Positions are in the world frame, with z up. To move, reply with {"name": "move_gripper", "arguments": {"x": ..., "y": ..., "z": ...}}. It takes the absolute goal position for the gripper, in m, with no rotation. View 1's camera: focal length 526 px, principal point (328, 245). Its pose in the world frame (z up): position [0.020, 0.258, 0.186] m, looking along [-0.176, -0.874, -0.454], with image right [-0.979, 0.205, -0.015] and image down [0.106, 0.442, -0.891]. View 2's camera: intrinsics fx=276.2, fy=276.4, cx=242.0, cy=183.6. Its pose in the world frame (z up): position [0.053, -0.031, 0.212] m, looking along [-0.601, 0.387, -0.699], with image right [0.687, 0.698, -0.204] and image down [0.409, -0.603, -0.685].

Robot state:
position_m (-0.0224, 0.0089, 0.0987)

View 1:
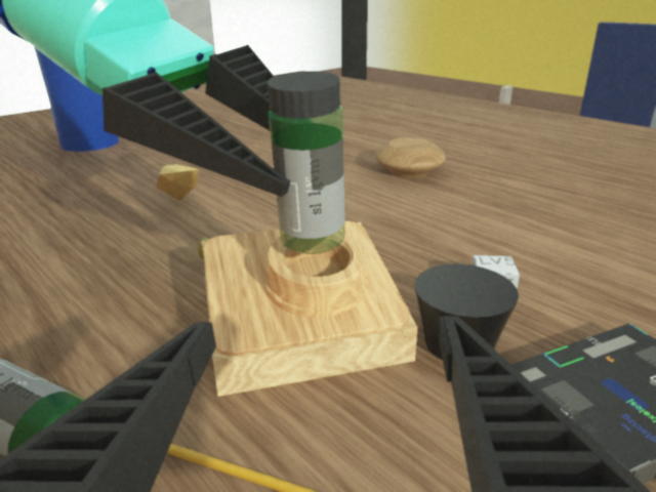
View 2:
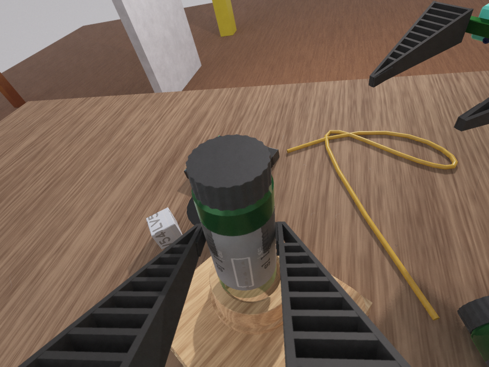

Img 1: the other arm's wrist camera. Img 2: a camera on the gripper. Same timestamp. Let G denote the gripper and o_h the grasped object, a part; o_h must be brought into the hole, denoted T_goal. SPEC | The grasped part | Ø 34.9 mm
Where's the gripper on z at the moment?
0.0987
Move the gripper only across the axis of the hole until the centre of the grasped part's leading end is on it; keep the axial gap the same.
{"name": "move_gripper", "arguments": {"x": -0.0237, "y": 0.0132, "z": 0.0980}}
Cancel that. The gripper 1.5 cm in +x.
{"name": "move_gripper", "arguments": {"x": -0.0074, "y": 0.0089, "z": 0.0987}}
